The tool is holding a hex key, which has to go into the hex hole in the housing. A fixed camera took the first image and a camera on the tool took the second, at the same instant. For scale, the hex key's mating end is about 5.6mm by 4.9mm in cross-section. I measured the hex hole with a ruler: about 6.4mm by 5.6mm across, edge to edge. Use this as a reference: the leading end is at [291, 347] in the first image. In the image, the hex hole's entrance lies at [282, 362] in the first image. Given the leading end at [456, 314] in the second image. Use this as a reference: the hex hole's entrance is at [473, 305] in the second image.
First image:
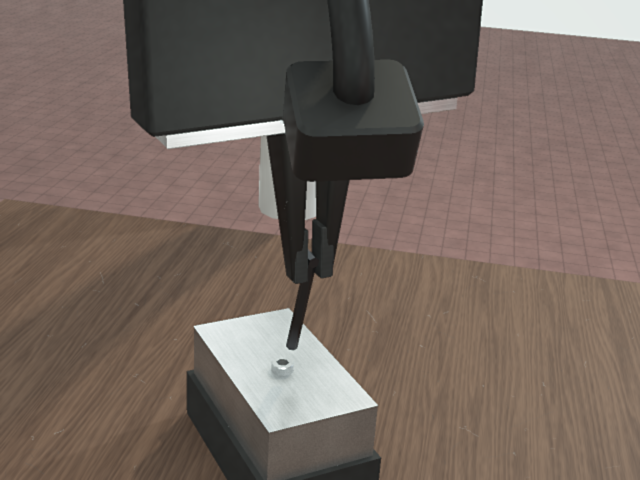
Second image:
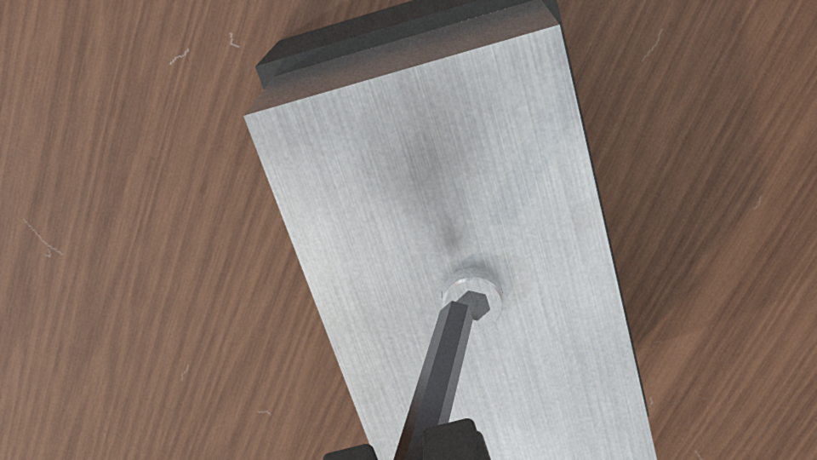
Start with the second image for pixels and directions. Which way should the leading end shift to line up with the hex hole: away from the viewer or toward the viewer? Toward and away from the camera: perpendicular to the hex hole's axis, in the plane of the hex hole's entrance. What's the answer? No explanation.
away
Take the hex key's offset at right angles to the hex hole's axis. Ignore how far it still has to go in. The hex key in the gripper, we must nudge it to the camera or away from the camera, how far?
Away from the camera, 4 mm.
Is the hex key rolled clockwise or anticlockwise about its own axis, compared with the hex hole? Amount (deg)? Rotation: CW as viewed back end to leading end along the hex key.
anticlockwise, 1°
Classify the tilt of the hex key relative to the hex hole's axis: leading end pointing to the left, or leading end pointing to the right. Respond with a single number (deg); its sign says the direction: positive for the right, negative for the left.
9
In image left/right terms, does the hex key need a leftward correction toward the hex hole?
No
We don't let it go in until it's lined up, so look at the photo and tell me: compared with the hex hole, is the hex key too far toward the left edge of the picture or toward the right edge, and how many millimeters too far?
Toward the left edge, 3 mm
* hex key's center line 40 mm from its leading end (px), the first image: [308, 272]
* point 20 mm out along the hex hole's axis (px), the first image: [284, 325]
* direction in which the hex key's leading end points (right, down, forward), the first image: [-0.21, 0.90, 0.38]
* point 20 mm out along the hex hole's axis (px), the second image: [477, 367]
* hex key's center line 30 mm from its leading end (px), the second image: [426, 425]
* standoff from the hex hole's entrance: 10 mm
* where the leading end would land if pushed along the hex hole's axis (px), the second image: [455, 285]
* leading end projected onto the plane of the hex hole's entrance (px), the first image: [290, 366]
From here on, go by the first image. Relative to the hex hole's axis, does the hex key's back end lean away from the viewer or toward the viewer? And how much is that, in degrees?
away, 2°
